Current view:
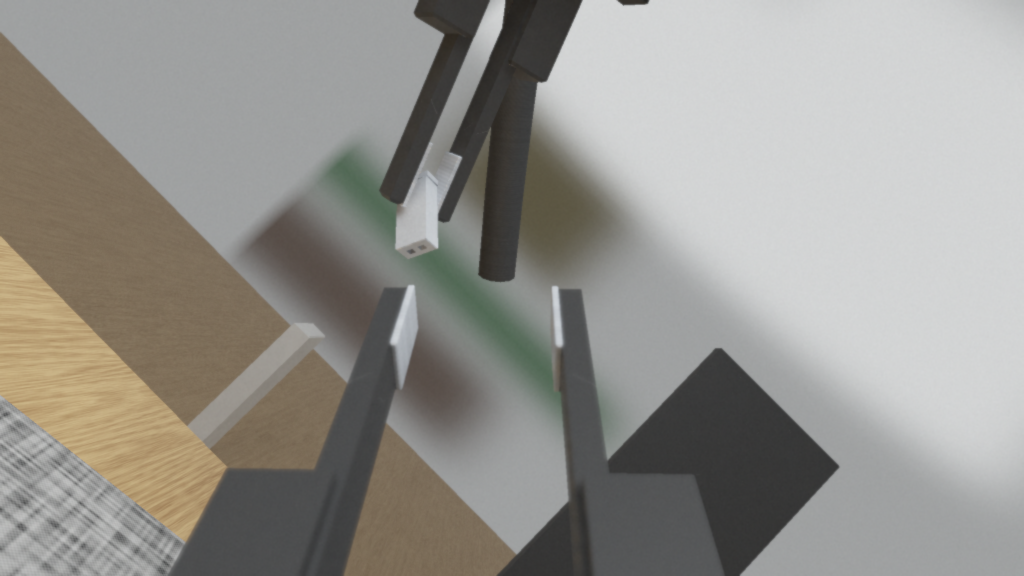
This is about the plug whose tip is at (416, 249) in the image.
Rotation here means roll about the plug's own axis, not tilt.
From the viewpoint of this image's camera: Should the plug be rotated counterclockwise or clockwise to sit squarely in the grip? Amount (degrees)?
counterclockwise, 23.7 degrees
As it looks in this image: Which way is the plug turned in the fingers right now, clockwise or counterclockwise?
clockwise
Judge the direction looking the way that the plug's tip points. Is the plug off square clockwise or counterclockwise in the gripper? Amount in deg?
counterclockwise, 23.7 degrees
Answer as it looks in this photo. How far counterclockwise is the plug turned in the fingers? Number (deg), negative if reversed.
-23.7
